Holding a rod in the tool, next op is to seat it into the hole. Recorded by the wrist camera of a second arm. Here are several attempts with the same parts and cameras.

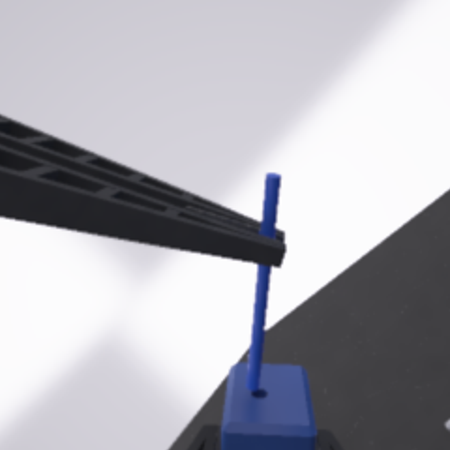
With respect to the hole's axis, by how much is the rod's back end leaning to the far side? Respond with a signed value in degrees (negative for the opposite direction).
-8

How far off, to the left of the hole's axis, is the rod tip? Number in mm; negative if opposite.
2

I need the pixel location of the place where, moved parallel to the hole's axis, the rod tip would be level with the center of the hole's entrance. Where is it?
[252, 392]

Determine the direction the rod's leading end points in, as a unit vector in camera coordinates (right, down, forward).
[-0.06, 0.87, 0.48]

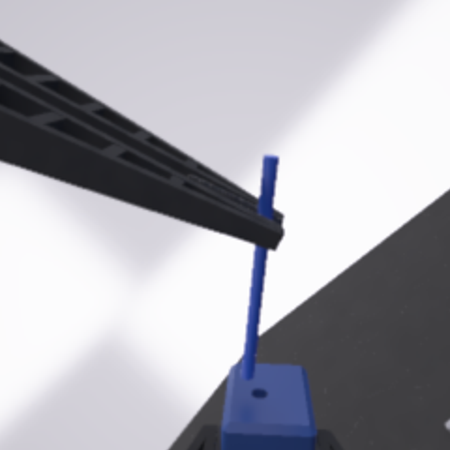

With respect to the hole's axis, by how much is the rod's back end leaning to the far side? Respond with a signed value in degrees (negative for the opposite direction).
-5

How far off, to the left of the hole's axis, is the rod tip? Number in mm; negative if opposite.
4

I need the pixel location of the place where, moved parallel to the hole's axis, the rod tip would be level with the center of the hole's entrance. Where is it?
[246, 392]

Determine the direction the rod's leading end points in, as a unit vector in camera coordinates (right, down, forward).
[-0.08, 0.90, 0.43]

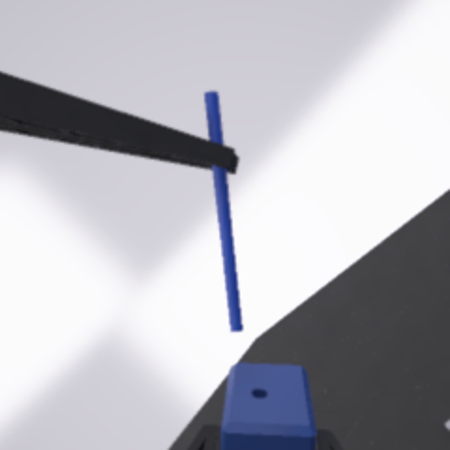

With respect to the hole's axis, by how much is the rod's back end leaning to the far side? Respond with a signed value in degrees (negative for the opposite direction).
15

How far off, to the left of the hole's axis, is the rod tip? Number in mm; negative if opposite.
8

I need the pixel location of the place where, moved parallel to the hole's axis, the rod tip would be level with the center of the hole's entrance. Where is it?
[235, 397]

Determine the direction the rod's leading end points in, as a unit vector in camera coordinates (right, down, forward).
[0.10, 0.99, 0.10]

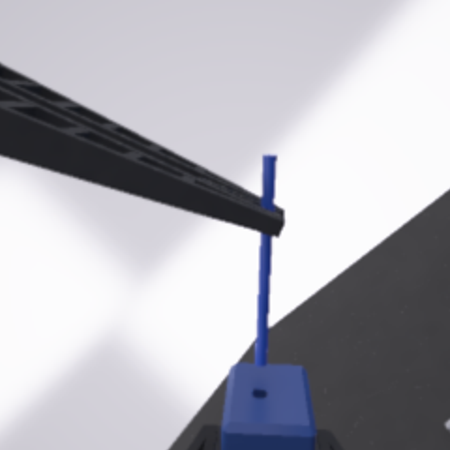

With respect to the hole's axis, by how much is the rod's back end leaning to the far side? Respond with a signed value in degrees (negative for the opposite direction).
0

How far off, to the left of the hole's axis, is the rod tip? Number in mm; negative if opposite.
0

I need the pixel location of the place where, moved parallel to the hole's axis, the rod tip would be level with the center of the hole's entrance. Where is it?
[260, 374]

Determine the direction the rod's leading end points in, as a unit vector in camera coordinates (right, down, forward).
[-0.02, 0.94, 0.35]

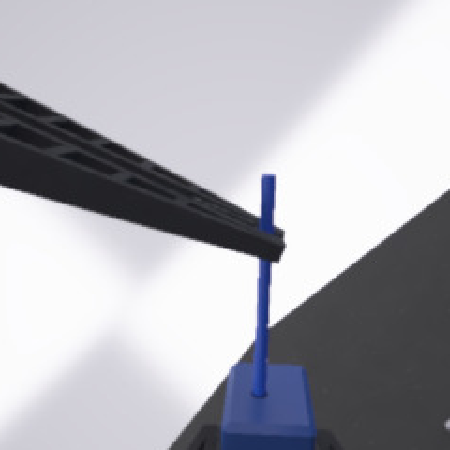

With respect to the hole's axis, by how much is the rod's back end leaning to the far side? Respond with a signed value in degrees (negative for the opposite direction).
0

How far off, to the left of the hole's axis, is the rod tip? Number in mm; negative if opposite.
0

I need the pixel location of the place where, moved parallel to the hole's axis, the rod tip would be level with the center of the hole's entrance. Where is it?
[259, 393]

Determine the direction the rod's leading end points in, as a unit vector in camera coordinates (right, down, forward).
[-0.02, 0.94, 0.35]

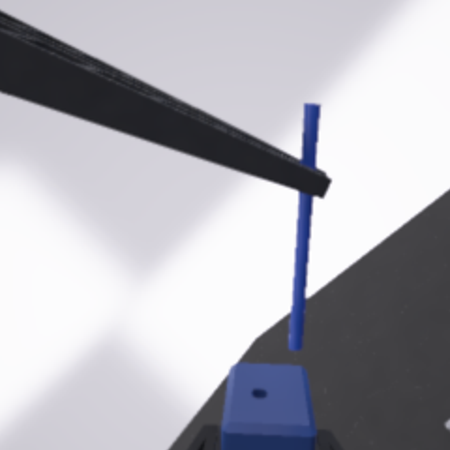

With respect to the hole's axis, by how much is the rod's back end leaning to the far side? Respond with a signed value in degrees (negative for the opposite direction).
-1

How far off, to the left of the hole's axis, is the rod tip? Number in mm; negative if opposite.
-10

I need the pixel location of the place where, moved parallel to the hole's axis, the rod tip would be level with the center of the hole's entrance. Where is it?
[291, 398]

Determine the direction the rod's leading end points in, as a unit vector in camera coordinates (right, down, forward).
[-0.02, 0.93, 0.37]

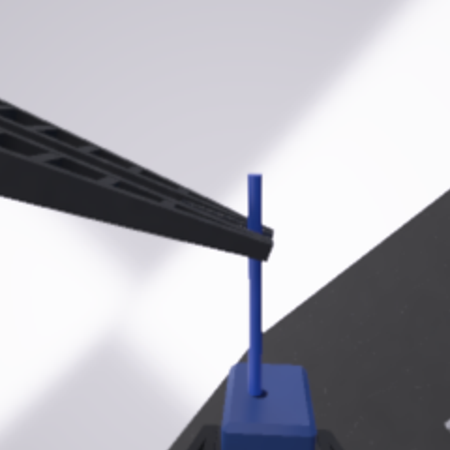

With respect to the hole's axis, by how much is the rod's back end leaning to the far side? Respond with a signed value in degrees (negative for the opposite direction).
1

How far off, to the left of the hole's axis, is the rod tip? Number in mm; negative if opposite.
1

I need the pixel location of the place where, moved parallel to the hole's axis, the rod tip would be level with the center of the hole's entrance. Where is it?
[255, 392]

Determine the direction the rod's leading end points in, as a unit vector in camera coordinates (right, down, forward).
[0.01, 0.94, 0.34]

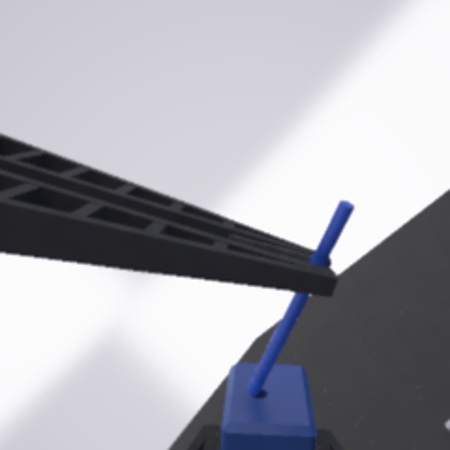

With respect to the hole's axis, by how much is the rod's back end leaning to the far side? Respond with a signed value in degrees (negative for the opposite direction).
-13

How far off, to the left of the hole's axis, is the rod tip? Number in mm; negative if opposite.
2

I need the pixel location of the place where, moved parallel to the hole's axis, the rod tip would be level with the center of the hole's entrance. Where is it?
[253, 392]

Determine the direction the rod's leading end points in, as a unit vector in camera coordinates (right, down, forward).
[-0.32, 0.78, 0.54]
